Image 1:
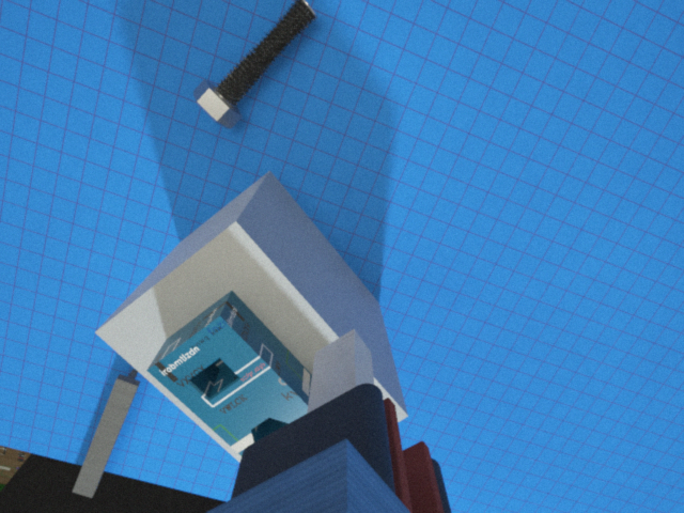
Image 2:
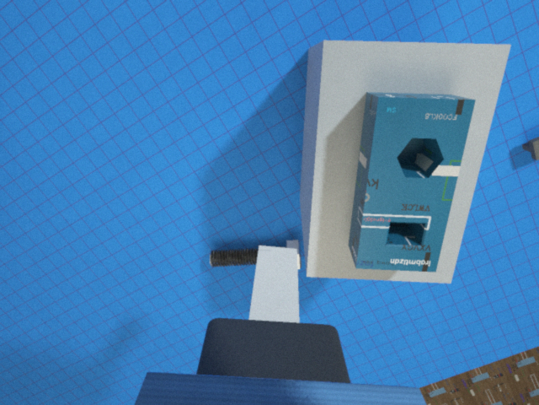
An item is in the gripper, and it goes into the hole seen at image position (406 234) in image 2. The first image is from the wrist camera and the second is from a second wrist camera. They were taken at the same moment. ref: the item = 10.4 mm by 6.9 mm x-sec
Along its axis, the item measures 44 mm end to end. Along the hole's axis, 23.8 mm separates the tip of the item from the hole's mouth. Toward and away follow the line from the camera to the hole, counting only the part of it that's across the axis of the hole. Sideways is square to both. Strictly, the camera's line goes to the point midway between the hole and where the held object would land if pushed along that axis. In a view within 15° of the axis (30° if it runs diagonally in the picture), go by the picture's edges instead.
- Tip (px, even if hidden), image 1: (343, 351)
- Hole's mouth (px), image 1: (213, 379)
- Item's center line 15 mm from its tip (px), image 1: (342, 388)
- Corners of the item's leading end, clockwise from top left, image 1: (318, 351), (353, 330), (367, 350), (333, 370)
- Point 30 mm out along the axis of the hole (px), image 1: (183, 458)
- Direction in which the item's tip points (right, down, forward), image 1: [0.01, -0.28, 0.96]
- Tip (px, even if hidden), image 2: (277, 256)
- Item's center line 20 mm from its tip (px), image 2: (274, 307)
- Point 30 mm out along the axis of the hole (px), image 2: (441, 287)
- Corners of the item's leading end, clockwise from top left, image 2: (261, 246), (294, 249), (292, 266), (259, 263)
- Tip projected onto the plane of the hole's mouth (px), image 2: (278, 220)
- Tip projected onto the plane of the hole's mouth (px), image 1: (339, 304)

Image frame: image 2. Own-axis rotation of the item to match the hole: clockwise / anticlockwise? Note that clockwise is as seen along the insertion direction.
Anticlockwise

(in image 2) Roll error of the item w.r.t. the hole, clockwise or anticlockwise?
Clockwise

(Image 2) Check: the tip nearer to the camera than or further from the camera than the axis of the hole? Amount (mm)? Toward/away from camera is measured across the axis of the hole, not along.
Nearer, 19.2 mm

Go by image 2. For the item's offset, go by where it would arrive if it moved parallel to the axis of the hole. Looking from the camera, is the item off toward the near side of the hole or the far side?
Near side

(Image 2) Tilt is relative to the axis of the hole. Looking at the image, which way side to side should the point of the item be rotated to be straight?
Left

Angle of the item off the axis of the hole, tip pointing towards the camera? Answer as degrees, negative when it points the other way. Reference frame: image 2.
4.4

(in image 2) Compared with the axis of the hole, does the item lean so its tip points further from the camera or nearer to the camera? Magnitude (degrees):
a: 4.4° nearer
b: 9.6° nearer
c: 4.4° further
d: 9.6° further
a

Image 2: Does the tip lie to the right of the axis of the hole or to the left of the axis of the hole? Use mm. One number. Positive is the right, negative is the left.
-39.1

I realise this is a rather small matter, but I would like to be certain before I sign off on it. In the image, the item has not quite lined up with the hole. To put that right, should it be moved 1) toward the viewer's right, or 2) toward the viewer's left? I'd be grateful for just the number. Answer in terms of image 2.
1
